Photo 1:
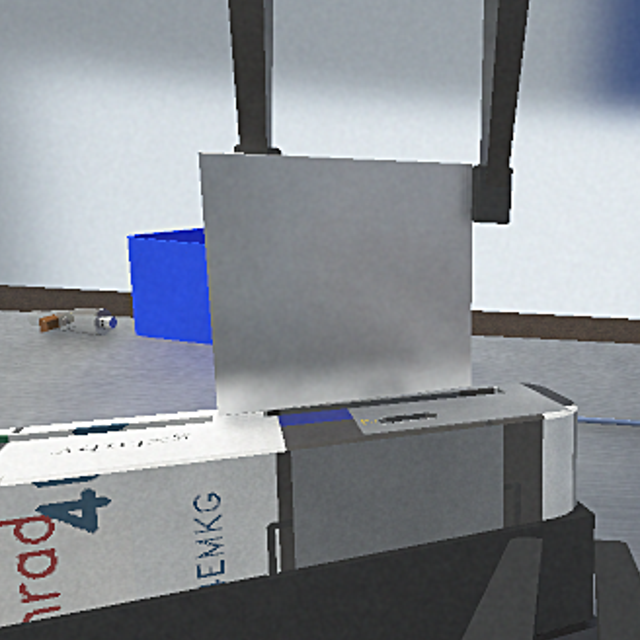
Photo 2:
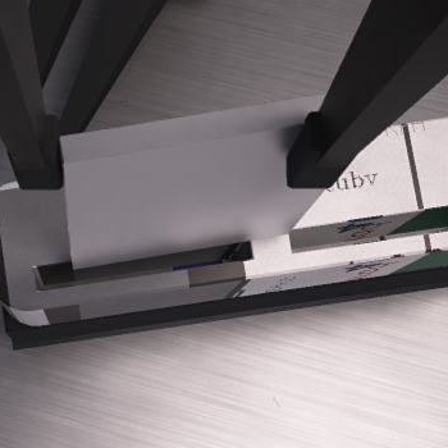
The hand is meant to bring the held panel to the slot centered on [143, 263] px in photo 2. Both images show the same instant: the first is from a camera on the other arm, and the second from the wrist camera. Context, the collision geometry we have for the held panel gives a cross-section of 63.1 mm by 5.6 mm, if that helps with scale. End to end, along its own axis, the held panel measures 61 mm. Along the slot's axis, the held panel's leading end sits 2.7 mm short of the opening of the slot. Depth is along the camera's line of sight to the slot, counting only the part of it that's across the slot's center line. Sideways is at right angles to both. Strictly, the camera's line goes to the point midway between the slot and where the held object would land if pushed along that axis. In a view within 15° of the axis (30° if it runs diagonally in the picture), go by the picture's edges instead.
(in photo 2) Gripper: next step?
Tilt the held panel's rear end 4° to the near side, pivoting on its leading end. Move the held panel 7.6 mm left and 8.4 mm to the near side. Then slide it straight in.
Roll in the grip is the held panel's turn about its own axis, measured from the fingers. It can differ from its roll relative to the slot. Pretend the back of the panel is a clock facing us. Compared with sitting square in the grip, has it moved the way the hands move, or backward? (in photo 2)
It has moved backward, 11°.
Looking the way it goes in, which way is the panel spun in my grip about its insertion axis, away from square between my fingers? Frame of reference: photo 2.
Counterclockwise
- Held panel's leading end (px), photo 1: x=353, y=397
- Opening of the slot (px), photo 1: x=391, y=400
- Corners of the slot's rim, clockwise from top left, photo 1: x=262, y=409, x=497, y=387, x=506, y=392, x=264, y=416
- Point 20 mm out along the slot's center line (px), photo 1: x=390, y=327
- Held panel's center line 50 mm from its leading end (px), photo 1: x=347, y=202
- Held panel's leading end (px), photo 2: x=178, y=243
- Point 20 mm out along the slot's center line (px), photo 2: x=149, y=242
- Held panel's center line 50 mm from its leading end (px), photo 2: x=213, y=152
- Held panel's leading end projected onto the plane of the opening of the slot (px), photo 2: x=177, y=245
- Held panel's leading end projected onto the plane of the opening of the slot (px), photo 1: x=353, y=407
